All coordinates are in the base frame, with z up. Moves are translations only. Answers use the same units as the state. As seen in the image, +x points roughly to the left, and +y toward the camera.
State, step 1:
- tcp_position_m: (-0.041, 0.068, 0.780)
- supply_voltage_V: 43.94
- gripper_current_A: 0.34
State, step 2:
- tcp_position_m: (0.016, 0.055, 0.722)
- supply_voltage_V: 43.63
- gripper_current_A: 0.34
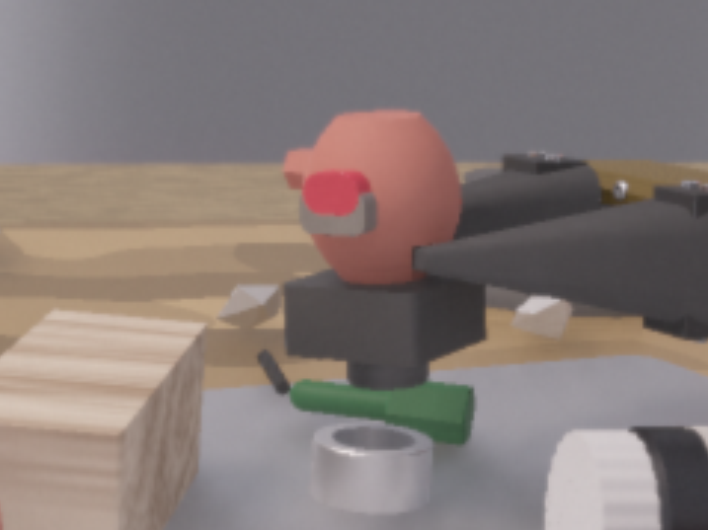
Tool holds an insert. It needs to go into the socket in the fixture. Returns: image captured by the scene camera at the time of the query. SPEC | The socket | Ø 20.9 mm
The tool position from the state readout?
(0.016, 0.055, 0.722)
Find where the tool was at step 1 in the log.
(-0.041, 0.068, 0.780)
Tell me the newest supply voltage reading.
43.63 V
